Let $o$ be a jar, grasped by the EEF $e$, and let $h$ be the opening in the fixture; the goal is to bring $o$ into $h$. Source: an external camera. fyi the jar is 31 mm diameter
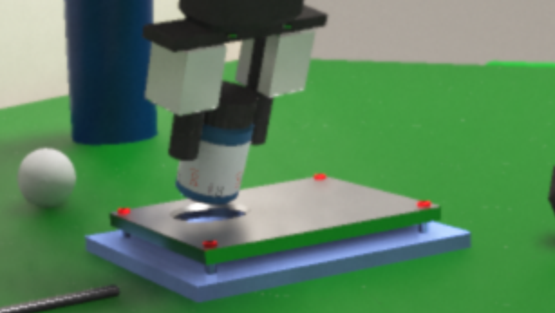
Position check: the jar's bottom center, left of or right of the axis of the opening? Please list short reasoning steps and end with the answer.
Bottom at (206, 192), opening at (209, 212)
Gap along the axis ≈ 8.8 mm
Pushed straight in, it lands at (206, 210)
Its miss has a component of 2.8 px left
Scale that way ≈ 2.07 px/mm
Offset = 2.8 / 2.07 = 1.4 mm
=> left

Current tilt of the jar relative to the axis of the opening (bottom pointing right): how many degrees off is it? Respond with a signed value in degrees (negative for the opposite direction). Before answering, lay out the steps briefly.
Bottom at (206, 192)
50 mm back along its center line: (226, 95)
If it were straight, that would be at (201, 87)
The difference has a component of 24.2 px right
At about 2.15 px/mm, that's 24.2 / 2.15 = 11.3 mm
Its upper end leans asin(11.3 / 50) = 13° that way, so its bottom points left
=> -13

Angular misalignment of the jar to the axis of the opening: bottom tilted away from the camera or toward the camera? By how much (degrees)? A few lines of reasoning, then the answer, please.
If it were straight, the jar would be seen about 78° from end-on
It's seen about 65° from end-on
Its upper end leans 78 - 65 = 13° toward the camera, so its bottom points away from the camera
=> 13° away

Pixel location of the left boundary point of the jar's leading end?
(178, 188)

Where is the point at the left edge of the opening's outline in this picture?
(173, 214)

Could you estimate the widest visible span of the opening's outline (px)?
73

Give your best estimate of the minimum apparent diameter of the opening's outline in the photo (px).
16

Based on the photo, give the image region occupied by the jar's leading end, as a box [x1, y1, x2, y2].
[178, 180, 233, 205]

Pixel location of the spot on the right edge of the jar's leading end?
(233, 196)

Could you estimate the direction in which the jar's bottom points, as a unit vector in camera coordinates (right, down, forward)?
[-0.13, 0.81, 0.57]

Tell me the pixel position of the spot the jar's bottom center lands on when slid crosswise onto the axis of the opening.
(209, 194)
